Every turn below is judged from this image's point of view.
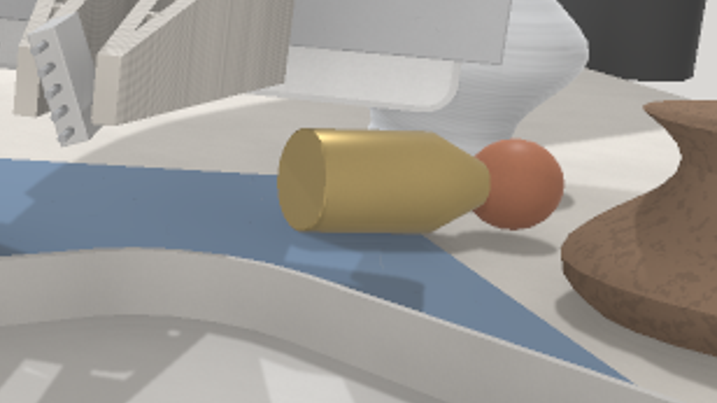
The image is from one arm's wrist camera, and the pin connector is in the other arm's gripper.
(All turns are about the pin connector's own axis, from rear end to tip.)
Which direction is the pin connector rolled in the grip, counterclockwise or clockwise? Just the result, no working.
counterclockwise
